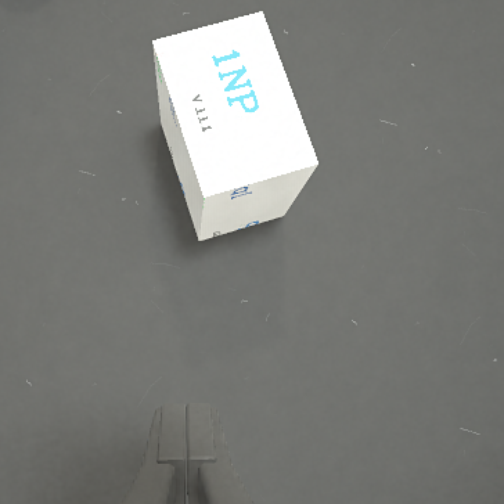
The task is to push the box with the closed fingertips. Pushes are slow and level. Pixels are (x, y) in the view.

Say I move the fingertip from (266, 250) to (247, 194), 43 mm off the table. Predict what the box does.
It slides along with almost no turn.
